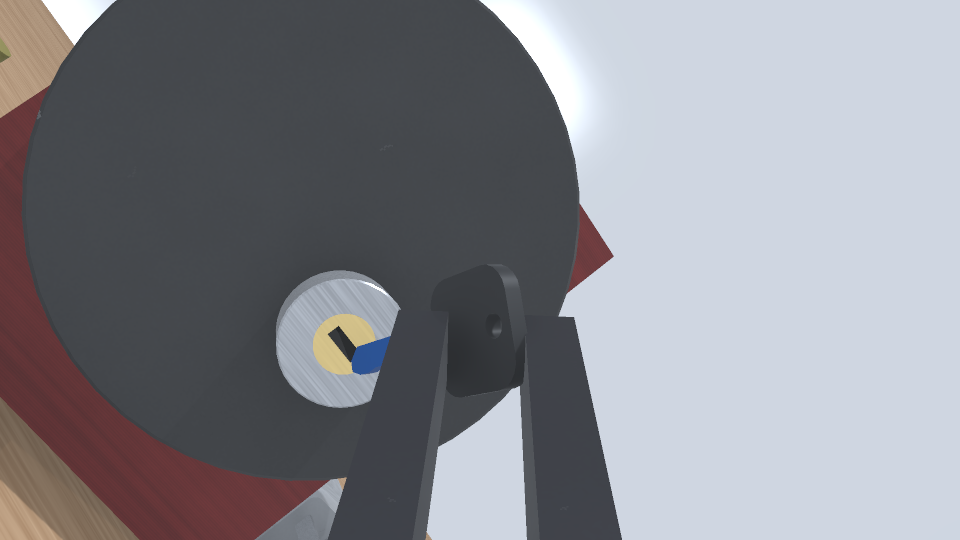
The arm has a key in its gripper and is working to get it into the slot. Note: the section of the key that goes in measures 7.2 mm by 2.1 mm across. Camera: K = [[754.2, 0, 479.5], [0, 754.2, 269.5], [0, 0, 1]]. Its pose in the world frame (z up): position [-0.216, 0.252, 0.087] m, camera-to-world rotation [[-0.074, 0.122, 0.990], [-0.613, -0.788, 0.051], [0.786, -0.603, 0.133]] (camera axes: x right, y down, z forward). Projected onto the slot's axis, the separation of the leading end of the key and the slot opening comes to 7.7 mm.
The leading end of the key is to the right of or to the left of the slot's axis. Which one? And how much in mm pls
1.6 mm right
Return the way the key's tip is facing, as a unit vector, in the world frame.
[0.82, 0.23, -0.53]
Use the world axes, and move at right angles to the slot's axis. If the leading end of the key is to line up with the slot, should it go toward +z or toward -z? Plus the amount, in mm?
0.4 mm +z
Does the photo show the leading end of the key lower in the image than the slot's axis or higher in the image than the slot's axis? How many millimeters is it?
2.9 mm lower
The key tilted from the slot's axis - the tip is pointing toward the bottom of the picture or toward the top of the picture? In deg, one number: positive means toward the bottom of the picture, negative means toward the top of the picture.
20
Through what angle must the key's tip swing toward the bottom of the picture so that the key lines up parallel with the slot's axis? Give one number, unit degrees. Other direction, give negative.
-20
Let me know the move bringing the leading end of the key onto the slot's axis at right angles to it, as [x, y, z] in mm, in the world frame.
[-1.0, 3.2, 0.4]
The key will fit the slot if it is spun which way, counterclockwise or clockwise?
counterclockwise
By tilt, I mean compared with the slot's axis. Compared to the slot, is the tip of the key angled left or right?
Left.
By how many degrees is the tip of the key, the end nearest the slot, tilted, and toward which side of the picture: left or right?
24° to the left
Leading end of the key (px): [356, 366]
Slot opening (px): [344, 344]
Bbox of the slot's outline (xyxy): [327, 325, 361, 362]
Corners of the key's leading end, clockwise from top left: [351, 361], [360, 360], [361, 371], [352, 372]
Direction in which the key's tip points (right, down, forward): [-0.62, 0.24, 0.75]
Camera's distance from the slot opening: 16.4 cm
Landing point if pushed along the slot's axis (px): [352, 357]
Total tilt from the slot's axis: 32°
